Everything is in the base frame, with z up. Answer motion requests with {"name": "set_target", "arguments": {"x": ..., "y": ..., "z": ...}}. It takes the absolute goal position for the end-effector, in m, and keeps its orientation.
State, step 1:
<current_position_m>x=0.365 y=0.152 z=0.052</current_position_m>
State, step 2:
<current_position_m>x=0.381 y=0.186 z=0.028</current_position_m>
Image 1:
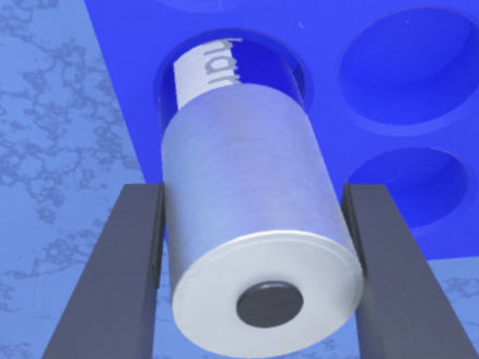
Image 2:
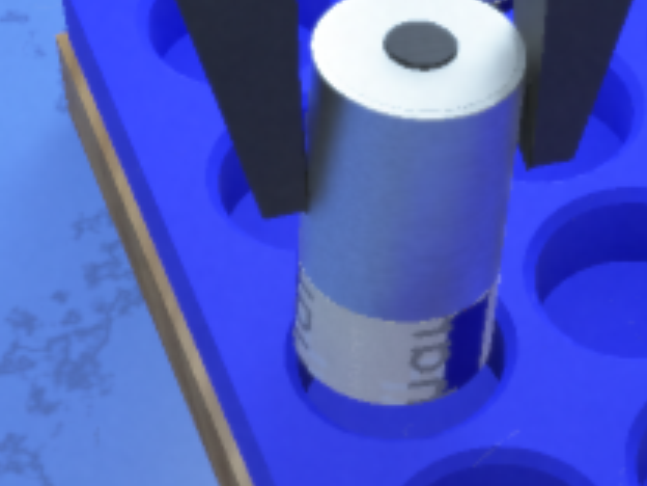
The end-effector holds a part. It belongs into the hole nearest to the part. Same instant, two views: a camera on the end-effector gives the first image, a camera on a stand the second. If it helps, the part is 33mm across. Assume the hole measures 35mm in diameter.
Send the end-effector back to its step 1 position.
{"name": "set_target", "arguments": {"x": 0.365, "y": 0.152, "z": 0.052}}

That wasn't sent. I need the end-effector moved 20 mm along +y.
{"name": "set_target", "arguments": {"x": 0.381, "y": 0.206, "z": 0.028}}

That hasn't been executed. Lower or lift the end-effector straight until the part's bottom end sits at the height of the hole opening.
{"name": "set_target", "arguments": {"x": 0.381, "y": 0.186, "z": 0.025}}
